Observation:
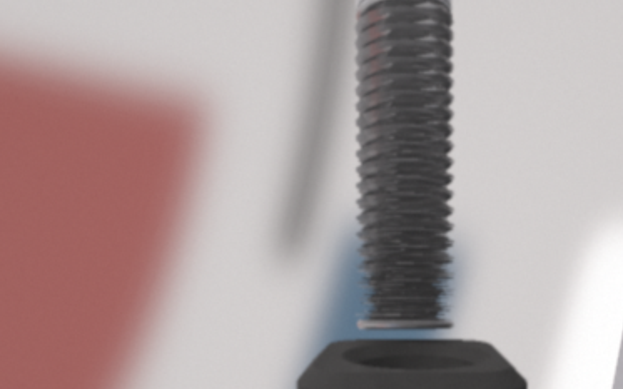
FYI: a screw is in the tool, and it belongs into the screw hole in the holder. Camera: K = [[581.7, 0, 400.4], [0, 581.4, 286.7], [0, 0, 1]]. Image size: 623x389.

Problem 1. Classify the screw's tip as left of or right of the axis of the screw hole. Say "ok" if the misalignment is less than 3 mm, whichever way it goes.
ok

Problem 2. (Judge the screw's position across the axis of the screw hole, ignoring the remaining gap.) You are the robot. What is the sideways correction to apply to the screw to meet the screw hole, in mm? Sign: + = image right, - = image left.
+1.8 mm

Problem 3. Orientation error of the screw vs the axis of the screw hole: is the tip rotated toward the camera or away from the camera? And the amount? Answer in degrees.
Toward, 6 degrees

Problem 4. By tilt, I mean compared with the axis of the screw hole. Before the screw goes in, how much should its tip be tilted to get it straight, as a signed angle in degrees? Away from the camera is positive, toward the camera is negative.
+6°

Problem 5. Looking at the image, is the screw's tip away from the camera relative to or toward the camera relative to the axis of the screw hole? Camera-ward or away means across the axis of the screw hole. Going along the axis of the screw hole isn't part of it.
Away

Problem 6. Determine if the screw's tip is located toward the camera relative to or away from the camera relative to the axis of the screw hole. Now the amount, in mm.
Away, 18.3 mm

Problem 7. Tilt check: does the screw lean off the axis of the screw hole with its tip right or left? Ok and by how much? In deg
0 degrees

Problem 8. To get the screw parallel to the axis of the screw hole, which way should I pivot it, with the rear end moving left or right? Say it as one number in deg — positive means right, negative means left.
0
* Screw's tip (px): [405, 328]
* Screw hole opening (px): [415, 354]
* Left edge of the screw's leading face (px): [360, 328]
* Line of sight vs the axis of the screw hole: 80 degrees
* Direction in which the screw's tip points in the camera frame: [0.01, 1.00, -0.04]
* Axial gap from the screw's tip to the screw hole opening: 1.9 mm
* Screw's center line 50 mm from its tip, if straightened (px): [406, 69]
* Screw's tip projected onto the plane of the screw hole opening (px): [405, 337]
